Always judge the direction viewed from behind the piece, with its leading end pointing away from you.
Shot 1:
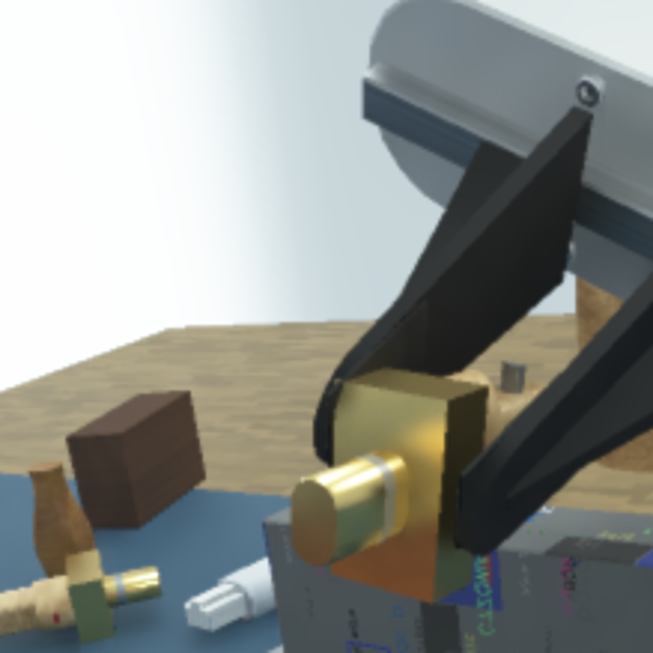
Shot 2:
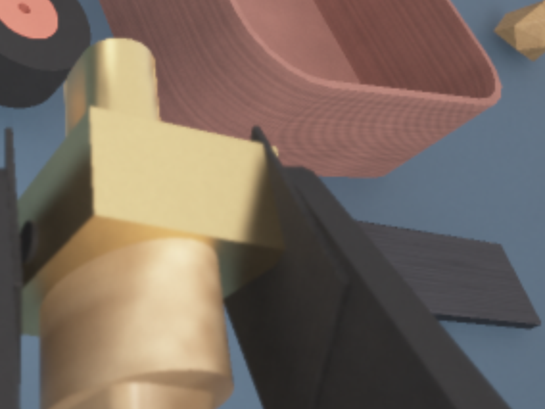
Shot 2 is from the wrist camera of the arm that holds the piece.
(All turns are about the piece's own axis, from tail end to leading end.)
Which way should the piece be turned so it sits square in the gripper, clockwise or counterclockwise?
counterclockwise
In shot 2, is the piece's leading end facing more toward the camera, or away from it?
away
